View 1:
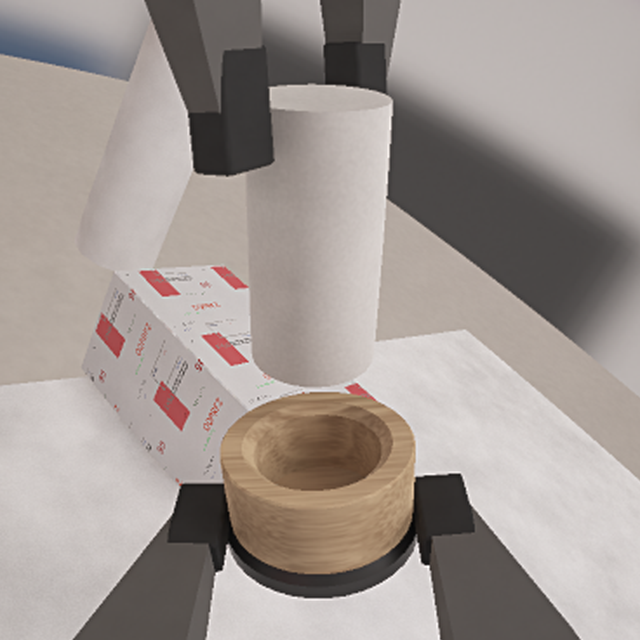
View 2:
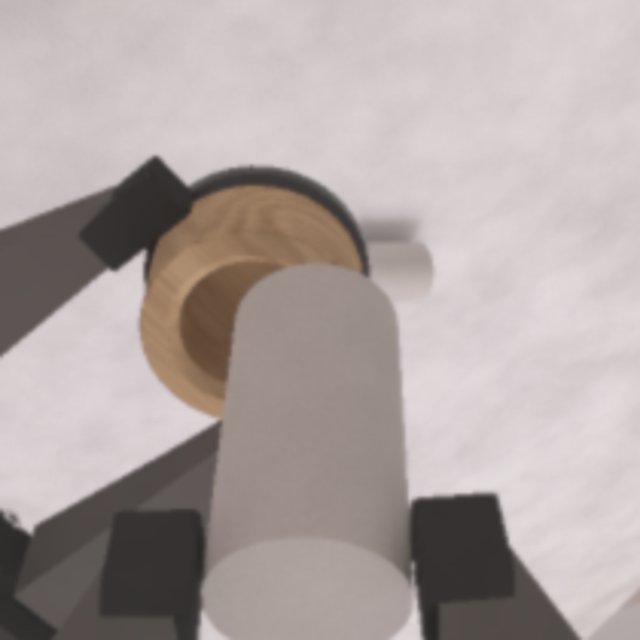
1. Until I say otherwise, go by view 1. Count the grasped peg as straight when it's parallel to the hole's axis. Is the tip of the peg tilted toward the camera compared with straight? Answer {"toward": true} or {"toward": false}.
{"toward": false}
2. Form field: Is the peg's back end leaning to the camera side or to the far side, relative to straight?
The back end leans 7° to the camera side.
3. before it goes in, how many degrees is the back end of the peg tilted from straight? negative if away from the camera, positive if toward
+7°
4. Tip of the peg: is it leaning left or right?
Left.
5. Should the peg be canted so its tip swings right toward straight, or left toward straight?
Right
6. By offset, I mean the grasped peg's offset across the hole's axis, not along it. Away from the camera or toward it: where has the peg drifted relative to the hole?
Away from it
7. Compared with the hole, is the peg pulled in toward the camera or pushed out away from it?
Pushed out
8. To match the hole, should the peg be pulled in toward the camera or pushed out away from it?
Pulled in
